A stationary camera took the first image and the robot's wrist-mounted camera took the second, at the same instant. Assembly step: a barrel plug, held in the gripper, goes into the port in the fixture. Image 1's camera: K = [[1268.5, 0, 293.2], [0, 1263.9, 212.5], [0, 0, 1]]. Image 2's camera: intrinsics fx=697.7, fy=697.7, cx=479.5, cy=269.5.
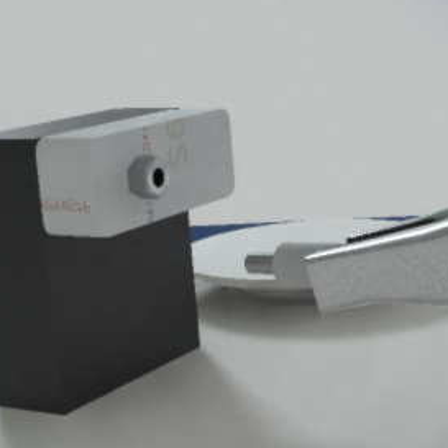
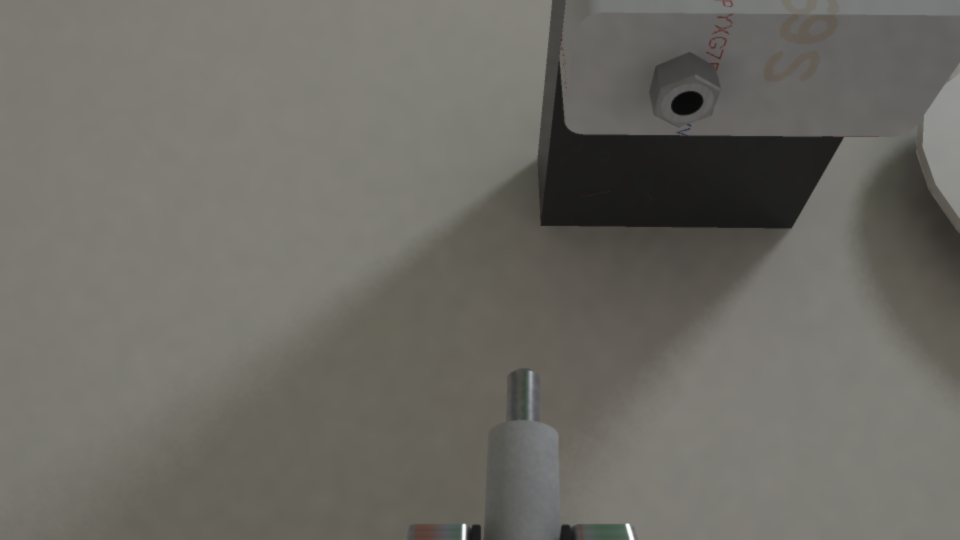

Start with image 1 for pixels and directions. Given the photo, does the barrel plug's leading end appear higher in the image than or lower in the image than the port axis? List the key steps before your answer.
Leading end at x=248, y=263, port at x=158, y=177
Gap along the axis ≈ 48.9 mm
Pushed straight in, it lands at x=97, y=254
Its miss has a component of 78.8 px down in the image
Scale that way ≈ 3.51 px/mm
Offset = 78.8 / 3.51 = 22.5 mm
Final answer: lower
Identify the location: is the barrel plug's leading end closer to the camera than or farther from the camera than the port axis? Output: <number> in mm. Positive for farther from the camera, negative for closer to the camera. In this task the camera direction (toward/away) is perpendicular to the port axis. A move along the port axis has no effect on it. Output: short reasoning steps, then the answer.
Image 1: leading end at x=248, y=263, port at x=158, y=177
Image 2: leading end at x=523, y=373, port at x=687, y=103
Let g be the gap along the axis, d the offset away from image 1's camera, and s the offset downward in image 1
s ≈ 22.4 mm
In image 1 it looks 23.3 mm out along the axis: 0.81 g + 0.59 d - 0.02 s = 23.3
In image 2 it looks -34.9 mm across the axis (right is positive): 0.81 d - 0.58 s = -34.9
Solving: g = 49.0 mm, d = -27.0 mm
Final answer: -27.0
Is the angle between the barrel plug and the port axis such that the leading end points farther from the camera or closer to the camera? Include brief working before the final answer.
Leading end at x=248, y=263
10 mm back along its center line: x=281, y=264
If it were straight, that would be at x=282, y=265
The difference has a component of 0.8 px closer to the camera
At about 2.02 px/mm, that's 0.8 / 2.02 = 0.4 mm
Its tail end leans asin(0.4 / 10) = 2° that way, so its leading end points farther from the camera
Final answer: farther
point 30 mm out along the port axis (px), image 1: x=244, y=179
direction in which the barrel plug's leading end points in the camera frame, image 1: [-0.85, 0.00, 0.53]
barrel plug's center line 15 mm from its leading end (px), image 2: x=522, y=460
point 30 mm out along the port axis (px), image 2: x=716, y=226
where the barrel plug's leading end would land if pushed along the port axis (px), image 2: x=518, y=162
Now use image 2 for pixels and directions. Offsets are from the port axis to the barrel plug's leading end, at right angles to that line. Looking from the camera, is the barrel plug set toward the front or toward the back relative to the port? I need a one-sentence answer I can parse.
It is set toward the back.
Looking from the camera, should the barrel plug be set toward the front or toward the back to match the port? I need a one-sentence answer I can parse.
It should be set toward the front.
